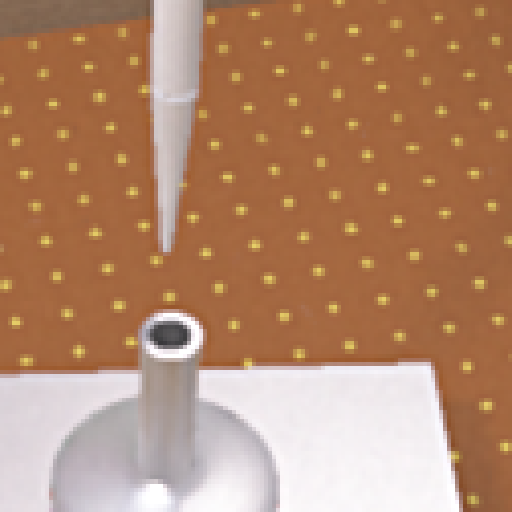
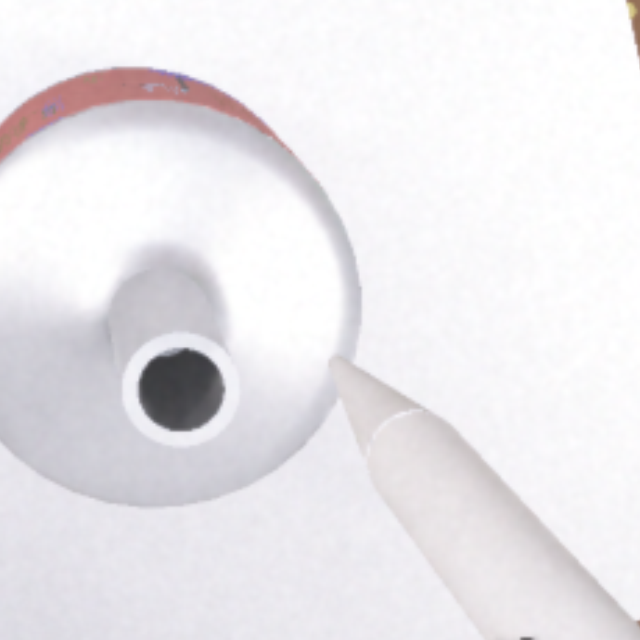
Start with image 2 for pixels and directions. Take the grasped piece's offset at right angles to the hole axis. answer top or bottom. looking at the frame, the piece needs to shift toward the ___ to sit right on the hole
bottom
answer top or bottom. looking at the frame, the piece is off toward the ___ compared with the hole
top
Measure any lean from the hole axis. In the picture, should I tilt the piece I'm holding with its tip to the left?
No
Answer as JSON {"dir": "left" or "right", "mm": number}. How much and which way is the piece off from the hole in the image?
{"dir": "right", "mm": 14.4}
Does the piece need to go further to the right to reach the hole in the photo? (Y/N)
N
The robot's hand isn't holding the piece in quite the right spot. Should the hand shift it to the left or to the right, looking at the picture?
It should shift it to the left.
